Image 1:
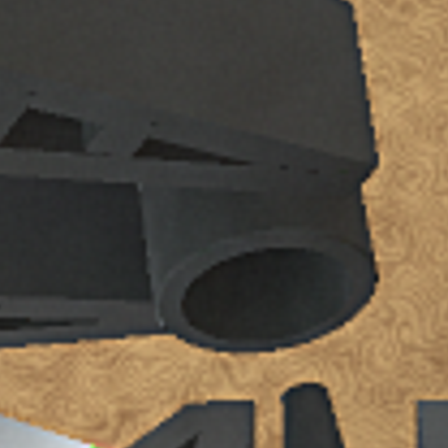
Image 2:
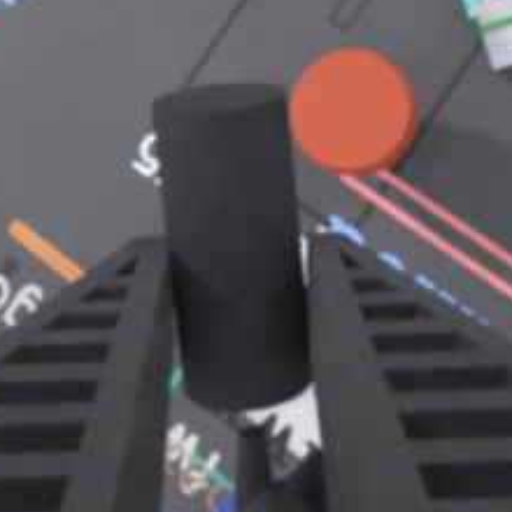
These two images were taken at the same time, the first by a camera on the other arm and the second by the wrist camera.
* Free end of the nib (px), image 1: (304,394)
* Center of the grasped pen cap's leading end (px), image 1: (267,296)
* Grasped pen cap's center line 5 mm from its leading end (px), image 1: (257,237)
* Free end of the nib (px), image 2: (251,431)
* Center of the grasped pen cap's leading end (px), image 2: (249,383)
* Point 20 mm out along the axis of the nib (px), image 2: (242,280)
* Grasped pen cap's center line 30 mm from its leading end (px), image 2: (223,147)
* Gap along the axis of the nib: 7 mm
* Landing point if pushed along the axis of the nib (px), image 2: (252,439)
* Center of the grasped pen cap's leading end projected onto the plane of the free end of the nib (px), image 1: (280,390)
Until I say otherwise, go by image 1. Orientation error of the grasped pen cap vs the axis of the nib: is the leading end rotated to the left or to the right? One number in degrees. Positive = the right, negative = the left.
1.0
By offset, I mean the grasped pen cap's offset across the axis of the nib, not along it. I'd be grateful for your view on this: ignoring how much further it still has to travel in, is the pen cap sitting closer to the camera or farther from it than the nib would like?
closer
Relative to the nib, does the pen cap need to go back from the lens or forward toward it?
Back from the lens, 1 mm.
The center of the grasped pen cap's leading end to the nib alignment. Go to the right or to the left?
Right
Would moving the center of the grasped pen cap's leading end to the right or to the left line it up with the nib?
Right
